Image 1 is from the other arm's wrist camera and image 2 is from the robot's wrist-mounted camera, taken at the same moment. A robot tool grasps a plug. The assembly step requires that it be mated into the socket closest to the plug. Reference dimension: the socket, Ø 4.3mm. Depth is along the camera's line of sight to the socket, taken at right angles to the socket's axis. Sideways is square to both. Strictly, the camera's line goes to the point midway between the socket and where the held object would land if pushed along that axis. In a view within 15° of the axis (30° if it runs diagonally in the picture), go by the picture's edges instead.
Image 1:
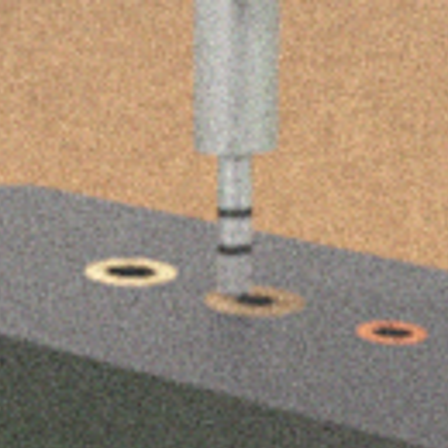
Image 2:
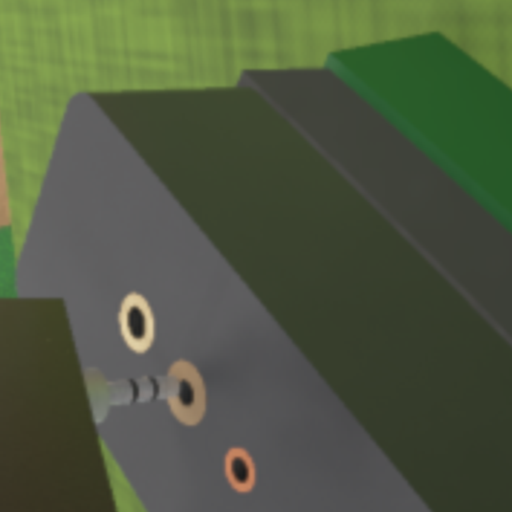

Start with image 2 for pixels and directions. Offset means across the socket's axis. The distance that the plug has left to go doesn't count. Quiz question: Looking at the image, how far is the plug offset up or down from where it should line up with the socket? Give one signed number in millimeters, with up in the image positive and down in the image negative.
+1 mm
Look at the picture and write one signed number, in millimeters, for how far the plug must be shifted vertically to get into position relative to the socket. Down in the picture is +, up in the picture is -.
+1 mm
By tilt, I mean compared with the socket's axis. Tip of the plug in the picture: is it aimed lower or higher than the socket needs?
lower
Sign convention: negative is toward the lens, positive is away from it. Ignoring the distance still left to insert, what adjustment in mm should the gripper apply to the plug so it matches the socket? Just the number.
-2
